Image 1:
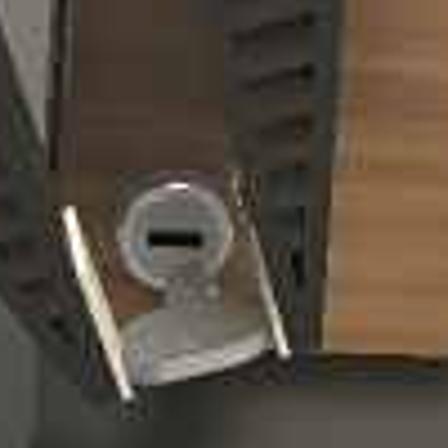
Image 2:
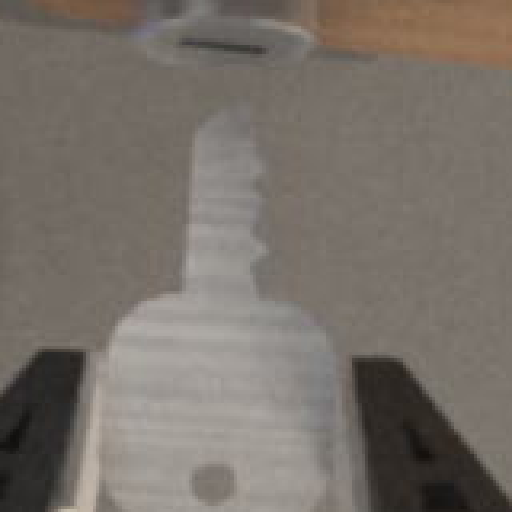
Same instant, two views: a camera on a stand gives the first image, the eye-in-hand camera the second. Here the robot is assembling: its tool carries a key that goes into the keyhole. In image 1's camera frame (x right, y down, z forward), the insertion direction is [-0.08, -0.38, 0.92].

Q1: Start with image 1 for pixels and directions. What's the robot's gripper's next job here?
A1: Tilt the key's rear end 3° right and 2° to the far side, pivoting on its tip. Twist it 19° clockwise, as seen from its rear end. Shift the key 0.002 m left and 0.003 m to the near side. Then push it straight in.
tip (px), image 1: (192, 266)
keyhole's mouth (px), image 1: (175, 239)
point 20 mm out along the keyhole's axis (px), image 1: (184, 288)
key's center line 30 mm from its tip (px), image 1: (196, 338)
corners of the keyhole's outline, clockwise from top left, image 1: (147, 229), (204, 232), (202, 248), (146, 246)
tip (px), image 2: (238, 108)
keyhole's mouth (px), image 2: (223, 46)
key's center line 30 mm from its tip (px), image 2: (217, 424)
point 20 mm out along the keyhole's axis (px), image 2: (218, 255)
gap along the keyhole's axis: 0.005 m
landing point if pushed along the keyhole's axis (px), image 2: (239, 54)
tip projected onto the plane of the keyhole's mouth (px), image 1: (189, 253)
